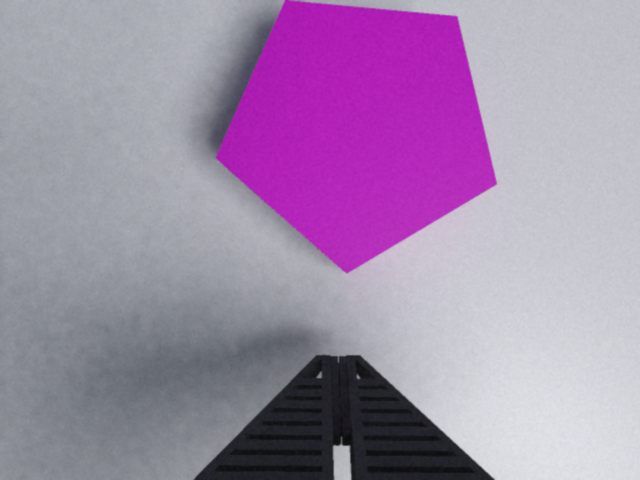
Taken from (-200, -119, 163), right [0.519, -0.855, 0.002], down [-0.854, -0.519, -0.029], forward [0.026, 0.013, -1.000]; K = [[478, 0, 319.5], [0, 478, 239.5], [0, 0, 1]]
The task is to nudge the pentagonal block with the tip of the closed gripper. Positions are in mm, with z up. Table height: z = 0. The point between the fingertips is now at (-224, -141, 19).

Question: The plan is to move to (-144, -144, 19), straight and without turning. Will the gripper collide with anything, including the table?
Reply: Yes

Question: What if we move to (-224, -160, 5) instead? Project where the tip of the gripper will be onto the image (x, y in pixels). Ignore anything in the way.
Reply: (388, 382)

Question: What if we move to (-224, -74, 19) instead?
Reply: (149, 245)

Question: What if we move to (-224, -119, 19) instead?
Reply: (277, 323)

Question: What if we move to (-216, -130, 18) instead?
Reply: (322, 319)

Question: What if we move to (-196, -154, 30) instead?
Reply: (432, 306)
